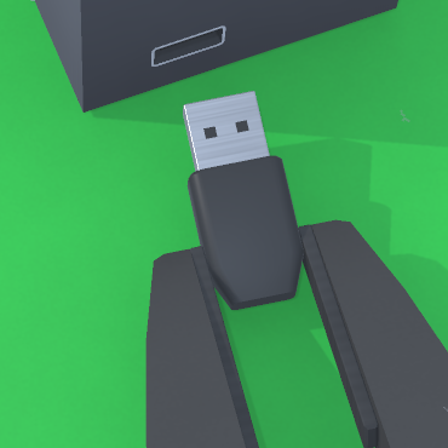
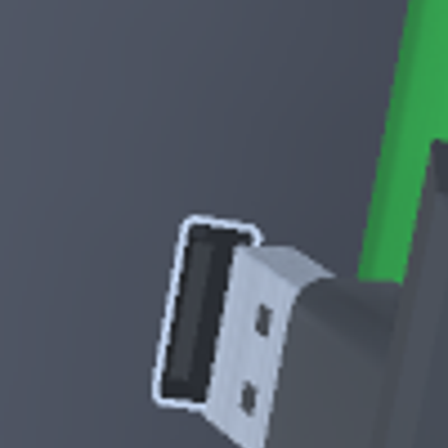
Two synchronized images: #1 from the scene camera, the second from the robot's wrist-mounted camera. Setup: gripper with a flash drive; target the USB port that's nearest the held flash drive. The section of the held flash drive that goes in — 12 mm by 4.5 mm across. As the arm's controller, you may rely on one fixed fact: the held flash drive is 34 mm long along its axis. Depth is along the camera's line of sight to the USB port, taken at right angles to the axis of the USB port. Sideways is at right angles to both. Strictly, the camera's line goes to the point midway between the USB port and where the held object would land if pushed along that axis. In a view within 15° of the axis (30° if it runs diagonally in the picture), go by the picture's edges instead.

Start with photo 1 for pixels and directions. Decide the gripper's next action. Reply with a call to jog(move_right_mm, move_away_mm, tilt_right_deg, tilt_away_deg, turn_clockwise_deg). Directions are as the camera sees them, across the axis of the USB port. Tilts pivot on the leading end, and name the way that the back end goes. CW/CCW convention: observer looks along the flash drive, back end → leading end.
jog(-0.6, 0.4, 12, -9, 4)
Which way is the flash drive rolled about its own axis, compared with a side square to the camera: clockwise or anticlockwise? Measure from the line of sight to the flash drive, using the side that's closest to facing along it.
clockwise
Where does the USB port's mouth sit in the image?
[188, 46]
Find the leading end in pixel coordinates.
[218, 101]
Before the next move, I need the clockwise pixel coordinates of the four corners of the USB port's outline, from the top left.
[154, 50], [223, 27], [221, 42], [153, 65]
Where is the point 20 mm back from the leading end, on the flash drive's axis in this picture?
[244, 215]
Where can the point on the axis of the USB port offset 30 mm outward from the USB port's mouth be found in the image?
[257, 193]
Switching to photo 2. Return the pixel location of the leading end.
[248, 332]
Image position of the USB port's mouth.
[206, 314]
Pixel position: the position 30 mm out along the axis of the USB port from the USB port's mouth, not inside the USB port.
[339, 383]
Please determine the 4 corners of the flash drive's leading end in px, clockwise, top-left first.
[234, 243], [294, 246], [262, 418], [202, 417]
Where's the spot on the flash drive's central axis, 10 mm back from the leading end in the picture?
[317, 383]
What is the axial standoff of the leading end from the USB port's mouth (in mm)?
12.0
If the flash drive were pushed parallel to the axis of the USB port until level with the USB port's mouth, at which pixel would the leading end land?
[199, 307]
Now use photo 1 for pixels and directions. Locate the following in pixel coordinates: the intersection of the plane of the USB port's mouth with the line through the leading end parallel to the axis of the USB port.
[190, 43]
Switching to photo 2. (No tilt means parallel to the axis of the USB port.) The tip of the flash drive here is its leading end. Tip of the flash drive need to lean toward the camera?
No
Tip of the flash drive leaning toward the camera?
Yes
